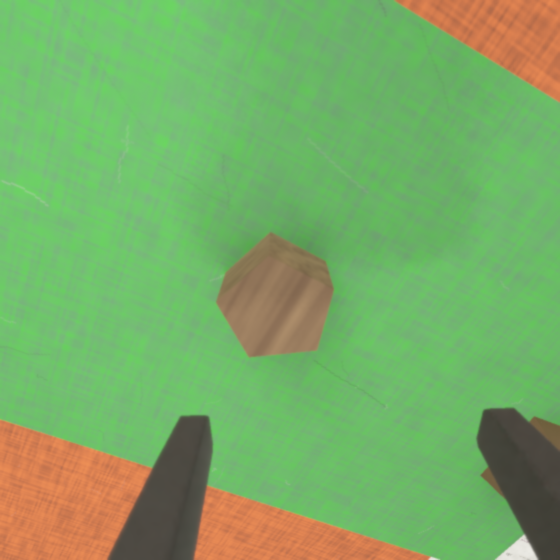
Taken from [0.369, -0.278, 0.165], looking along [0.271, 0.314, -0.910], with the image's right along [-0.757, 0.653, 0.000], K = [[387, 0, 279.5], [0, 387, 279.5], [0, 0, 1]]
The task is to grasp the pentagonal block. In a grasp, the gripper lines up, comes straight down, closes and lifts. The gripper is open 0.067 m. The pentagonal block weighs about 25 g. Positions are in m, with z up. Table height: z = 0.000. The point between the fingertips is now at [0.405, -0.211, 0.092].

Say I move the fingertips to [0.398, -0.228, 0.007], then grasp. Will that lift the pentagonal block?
No.

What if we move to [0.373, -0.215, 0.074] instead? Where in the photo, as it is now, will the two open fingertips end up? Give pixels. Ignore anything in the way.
[296, 315] and [548, 308]

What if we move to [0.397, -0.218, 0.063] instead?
[227, 335] and [446, 330]

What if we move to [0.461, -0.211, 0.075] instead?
[99, 475] and [302, 471]

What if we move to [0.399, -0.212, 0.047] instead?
[240, 323] and [431, 318]

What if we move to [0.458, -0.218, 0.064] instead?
[102, 434] and [294, 430]

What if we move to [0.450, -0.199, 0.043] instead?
[172, 409] and [337, 405]
